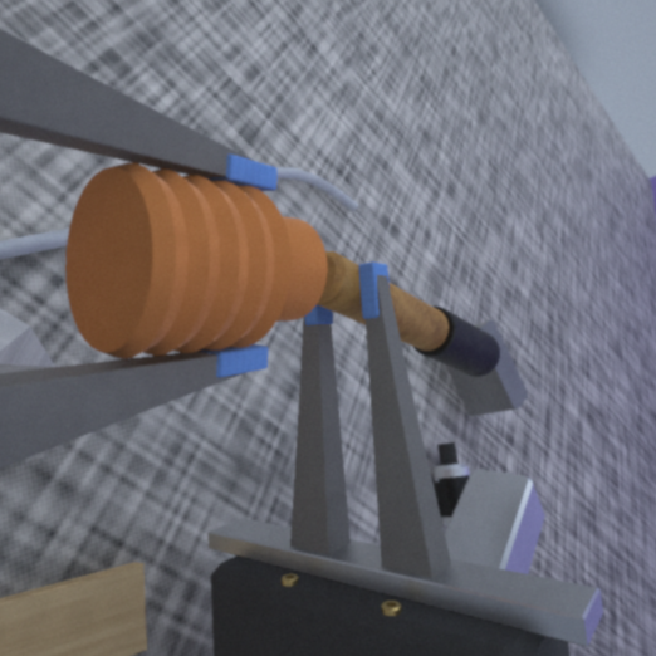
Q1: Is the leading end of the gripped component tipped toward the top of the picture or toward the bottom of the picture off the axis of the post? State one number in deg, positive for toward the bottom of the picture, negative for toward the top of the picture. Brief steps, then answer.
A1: Leading end at x=289, y=269
30 mm back along its center line: x=191, y=264
If it were straight, that would be at x=197, y=225
The difference has a component of 37.5 px toward the bottom of the picture
At about 4.57 px/mm, that's 37.5 / 4.57 = 8.2 mm
Its tail end leans asin(8.2 / 30) = 16° that way, so its leading end points toward the top of the picture
=> -16
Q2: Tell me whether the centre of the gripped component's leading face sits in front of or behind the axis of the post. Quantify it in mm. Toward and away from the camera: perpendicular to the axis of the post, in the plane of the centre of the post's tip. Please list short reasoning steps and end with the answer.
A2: Leading end at x=289, y=269, post at x=319, y=274
Gap along the axis ≈ 19.2 mm
Pushed straight on, it lands at x=335, y=291
Its miss has a component of 21.5 px toward the viewer
Scale that way ≈ 2.45 px/mm
Offset = 21.5 / 2.45 = 8.8 mm
=> 8.8 mm in front
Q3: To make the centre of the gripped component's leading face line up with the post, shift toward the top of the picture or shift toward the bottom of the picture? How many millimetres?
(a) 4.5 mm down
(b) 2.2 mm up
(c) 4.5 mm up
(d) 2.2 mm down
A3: b
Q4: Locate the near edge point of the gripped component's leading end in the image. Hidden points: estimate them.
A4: x=325, y=285
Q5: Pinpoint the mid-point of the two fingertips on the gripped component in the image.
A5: x=259, y=267
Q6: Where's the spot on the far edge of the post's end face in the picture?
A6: x=306, y=268
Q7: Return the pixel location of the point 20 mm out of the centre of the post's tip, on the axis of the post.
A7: x=272, y=251
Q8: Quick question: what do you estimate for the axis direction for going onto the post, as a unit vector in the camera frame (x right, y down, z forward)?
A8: [0.64, 0.31, 0.70]
